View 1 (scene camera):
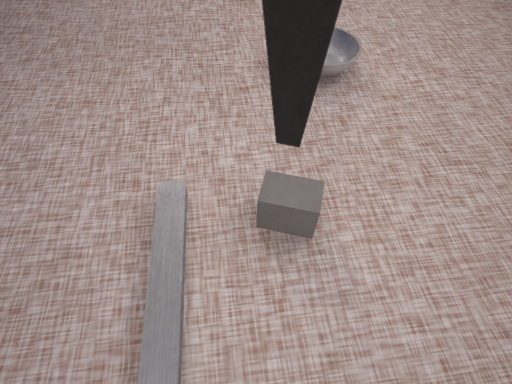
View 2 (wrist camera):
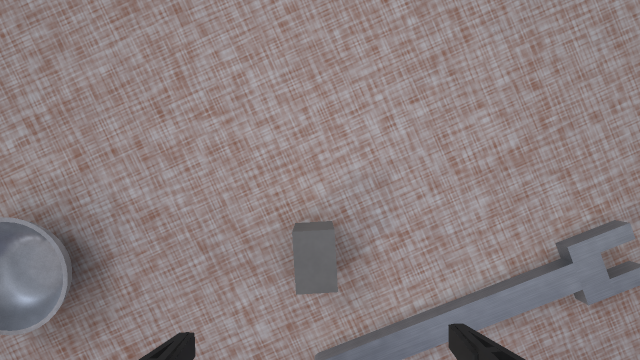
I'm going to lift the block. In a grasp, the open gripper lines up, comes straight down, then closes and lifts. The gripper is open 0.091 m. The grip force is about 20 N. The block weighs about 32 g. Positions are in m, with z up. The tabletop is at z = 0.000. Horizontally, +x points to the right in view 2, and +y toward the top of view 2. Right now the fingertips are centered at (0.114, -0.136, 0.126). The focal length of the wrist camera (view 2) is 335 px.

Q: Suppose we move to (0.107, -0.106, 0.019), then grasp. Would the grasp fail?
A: Yes.
